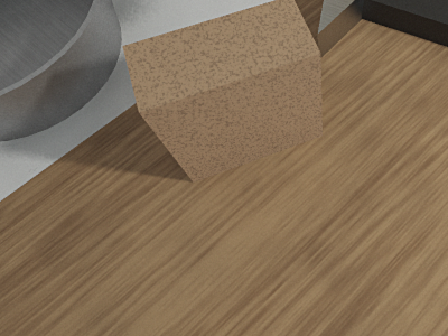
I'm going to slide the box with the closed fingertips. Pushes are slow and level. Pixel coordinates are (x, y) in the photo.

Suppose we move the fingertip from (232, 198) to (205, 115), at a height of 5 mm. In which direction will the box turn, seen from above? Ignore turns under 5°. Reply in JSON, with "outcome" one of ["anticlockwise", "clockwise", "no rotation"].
{"outcome": "clockwise"}
